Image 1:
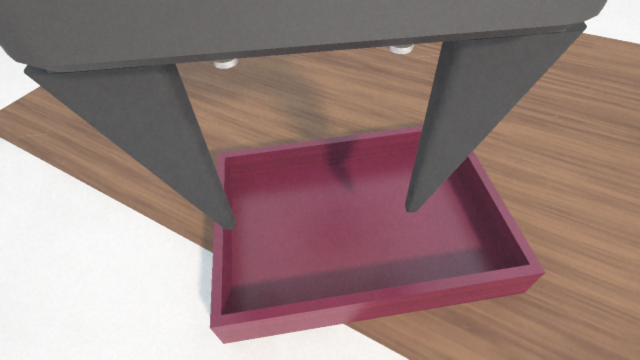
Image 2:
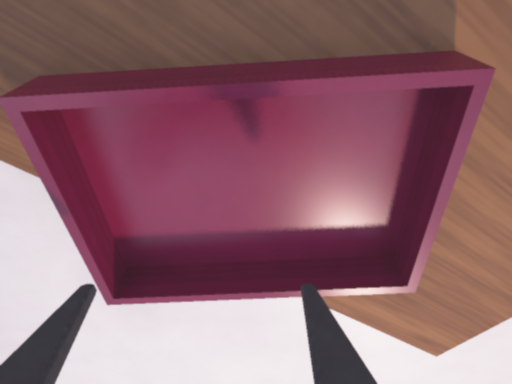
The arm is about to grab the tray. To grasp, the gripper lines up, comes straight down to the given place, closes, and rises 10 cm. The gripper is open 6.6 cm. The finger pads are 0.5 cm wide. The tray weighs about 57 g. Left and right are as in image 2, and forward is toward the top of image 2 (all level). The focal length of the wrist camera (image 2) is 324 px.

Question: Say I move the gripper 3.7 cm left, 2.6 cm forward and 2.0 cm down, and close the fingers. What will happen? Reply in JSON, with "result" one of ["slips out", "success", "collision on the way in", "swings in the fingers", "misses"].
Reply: {"result": "success"}

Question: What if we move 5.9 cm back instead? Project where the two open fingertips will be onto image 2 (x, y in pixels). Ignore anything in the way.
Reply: (135, 377) and (289, 376)

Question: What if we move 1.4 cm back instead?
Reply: (107, 313) and (297, 312)

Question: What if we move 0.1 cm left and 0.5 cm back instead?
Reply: (98, 297) and (297, 297)

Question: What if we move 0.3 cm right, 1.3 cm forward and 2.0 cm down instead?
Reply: (116, 215) and (305, 216)
